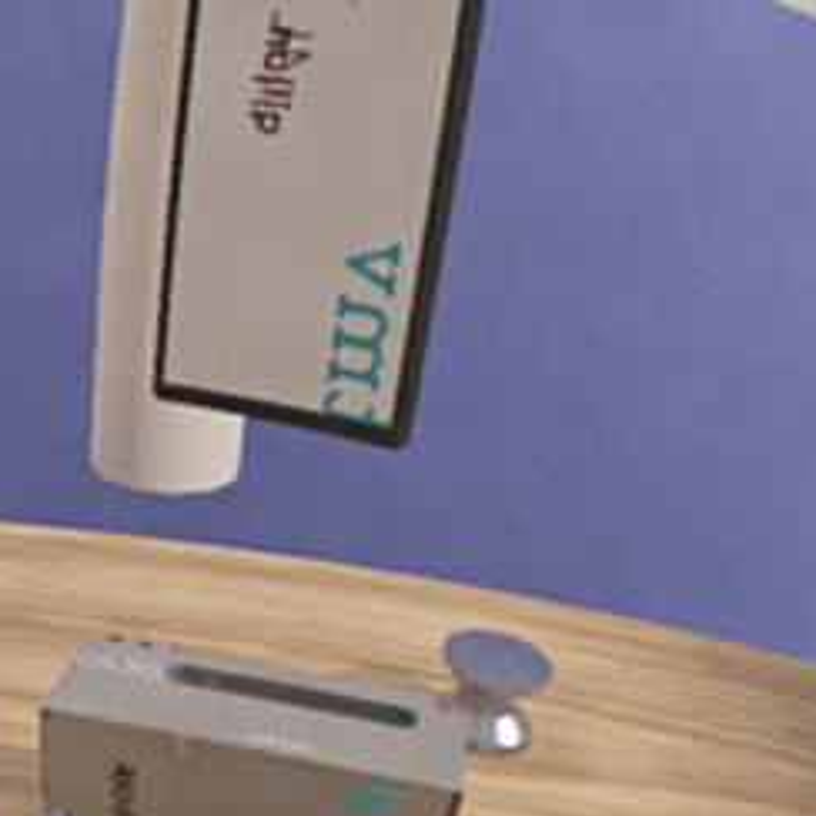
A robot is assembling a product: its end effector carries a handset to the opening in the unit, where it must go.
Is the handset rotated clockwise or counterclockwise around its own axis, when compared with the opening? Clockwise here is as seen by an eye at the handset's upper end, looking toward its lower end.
clockwise
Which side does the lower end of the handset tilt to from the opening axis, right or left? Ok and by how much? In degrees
left, 0.5°
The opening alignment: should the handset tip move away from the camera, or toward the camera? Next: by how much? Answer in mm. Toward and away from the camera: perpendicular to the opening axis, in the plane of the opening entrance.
toward, 17.6 mm
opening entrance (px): (290, 694)
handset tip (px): (276, 420)
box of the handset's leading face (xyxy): [160, 397, 398, 449]
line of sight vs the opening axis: 57.4°
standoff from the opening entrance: 57.5 mm
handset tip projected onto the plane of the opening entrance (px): (250, 649)
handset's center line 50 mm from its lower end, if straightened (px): (303, 189)
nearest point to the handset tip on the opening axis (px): (325, 451)
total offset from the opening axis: 20.5 mm
